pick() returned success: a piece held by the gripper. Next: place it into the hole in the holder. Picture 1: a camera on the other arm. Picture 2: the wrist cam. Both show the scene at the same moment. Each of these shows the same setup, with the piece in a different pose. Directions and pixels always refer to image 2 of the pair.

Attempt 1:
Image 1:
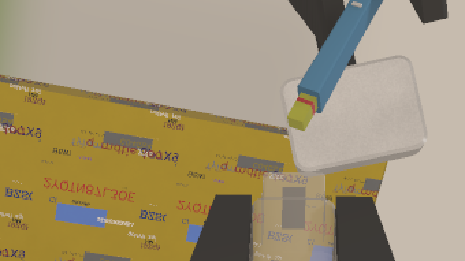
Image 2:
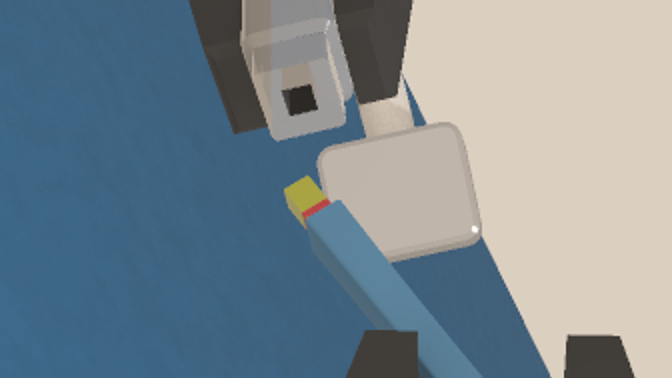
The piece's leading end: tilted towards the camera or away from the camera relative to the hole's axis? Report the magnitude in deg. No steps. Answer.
17 degrees towards
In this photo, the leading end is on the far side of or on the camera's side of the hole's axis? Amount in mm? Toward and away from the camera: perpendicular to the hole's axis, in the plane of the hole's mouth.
4.3 mm to the camera's side
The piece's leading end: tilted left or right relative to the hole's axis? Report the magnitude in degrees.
30 degrees left
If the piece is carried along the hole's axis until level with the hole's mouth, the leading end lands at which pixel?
(292, 72)

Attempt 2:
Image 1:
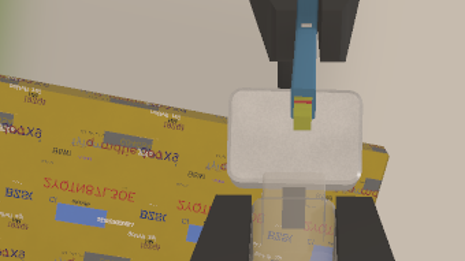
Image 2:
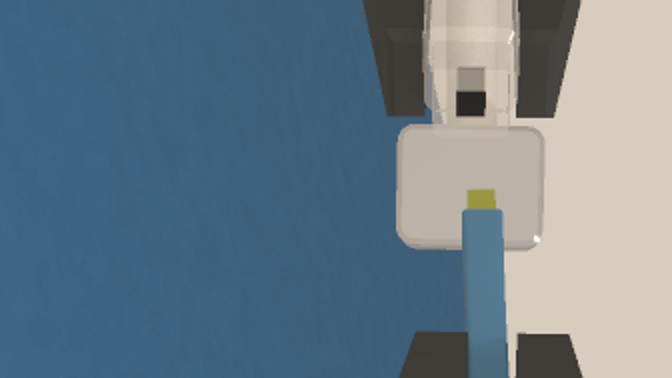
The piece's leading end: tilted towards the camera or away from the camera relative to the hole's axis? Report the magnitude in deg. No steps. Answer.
3 degrees towards
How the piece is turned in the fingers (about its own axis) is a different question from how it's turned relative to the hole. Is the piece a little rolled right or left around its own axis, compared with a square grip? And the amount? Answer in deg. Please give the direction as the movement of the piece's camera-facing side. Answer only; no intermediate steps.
0 degrees
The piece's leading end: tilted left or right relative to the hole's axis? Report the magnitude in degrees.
1 degree left
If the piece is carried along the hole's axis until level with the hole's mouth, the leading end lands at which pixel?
(480, 103)
